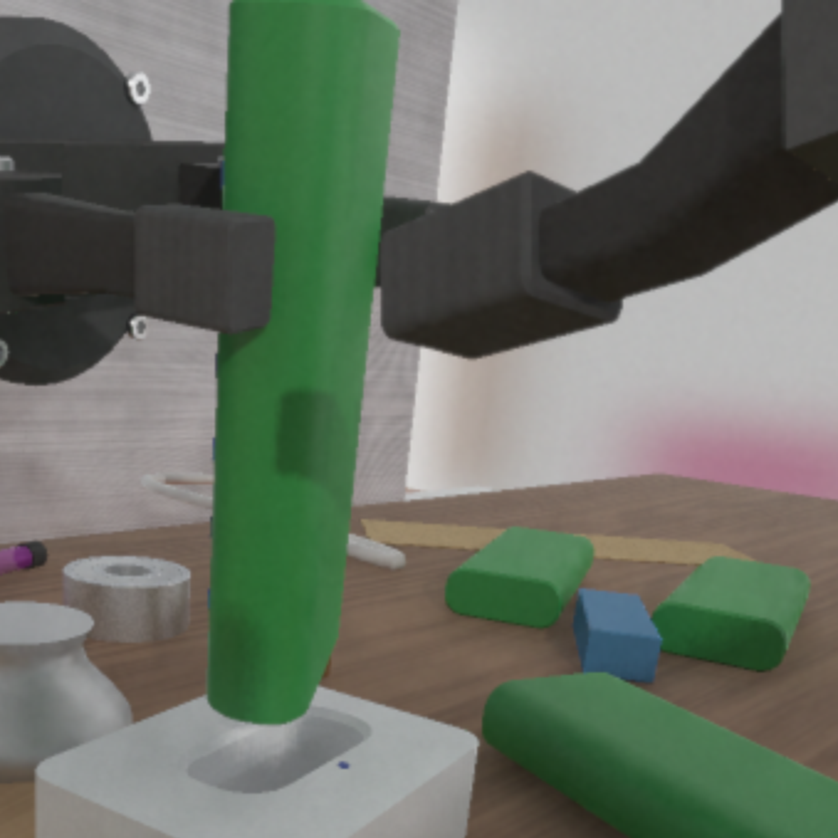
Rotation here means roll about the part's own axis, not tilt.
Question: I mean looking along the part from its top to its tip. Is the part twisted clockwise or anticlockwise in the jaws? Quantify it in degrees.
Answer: anticlockwise, 22°
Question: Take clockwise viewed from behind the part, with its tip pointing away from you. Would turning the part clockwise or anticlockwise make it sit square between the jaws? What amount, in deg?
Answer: clockwise, 22°
